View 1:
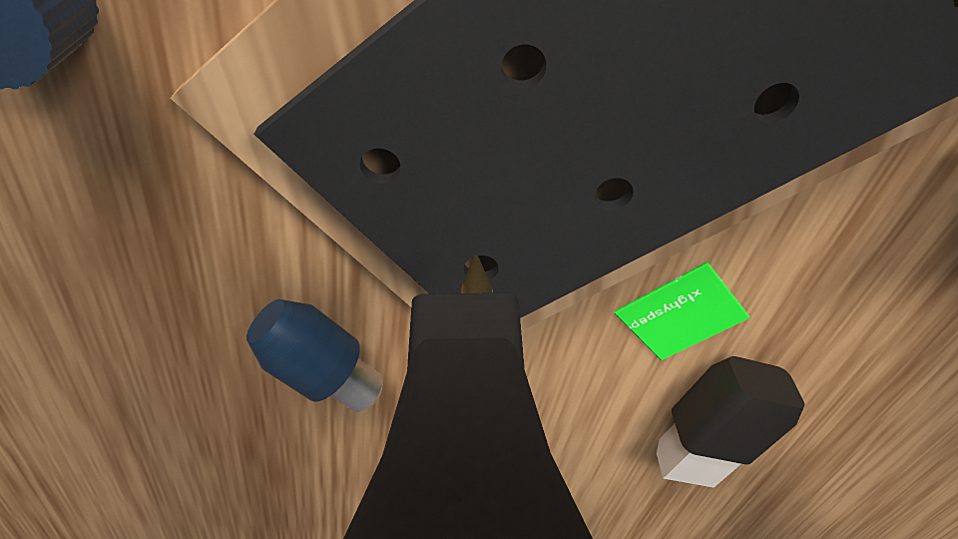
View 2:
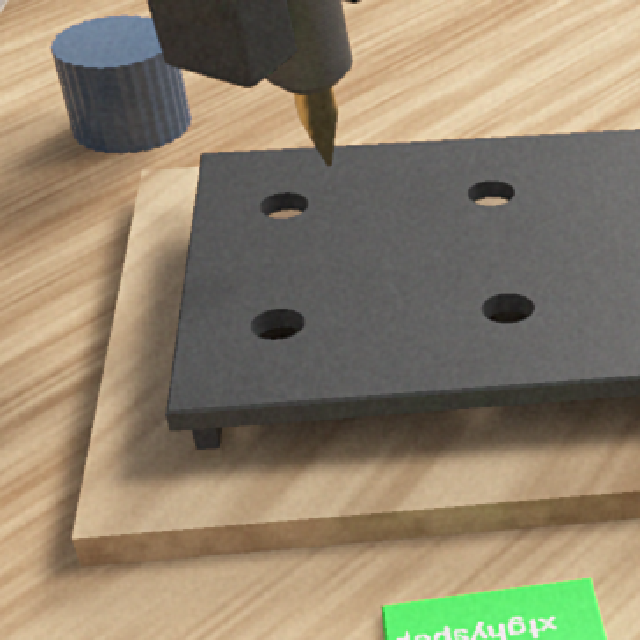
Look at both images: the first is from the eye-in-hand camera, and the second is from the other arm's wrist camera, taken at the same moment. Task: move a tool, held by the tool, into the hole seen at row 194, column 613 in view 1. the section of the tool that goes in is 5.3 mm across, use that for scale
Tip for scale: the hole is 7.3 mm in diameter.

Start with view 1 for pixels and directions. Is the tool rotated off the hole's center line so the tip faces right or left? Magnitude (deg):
1° right
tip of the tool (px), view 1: (475, 256)
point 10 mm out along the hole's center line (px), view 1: (624, 226)
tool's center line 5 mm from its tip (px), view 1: (476, 278)
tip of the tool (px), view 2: (329, 164)
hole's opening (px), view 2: (507, 308)
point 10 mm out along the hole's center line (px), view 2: (504, 245)
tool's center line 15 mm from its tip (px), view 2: (307, 65)
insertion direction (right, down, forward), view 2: [-0.02, 0.74, 0.68]
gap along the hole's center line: 15 mm
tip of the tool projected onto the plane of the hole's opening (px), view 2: (342, 262)
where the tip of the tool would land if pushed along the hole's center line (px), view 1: (474, 203)
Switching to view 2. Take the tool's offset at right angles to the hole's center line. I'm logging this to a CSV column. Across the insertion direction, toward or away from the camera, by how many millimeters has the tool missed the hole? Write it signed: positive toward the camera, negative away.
-14
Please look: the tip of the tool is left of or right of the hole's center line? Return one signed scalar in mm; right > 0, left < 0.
-22
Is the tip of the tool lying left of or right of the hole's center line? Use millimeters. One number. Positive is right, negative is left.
-22
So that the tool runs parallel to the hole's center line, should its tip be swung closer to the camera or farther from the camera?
closer
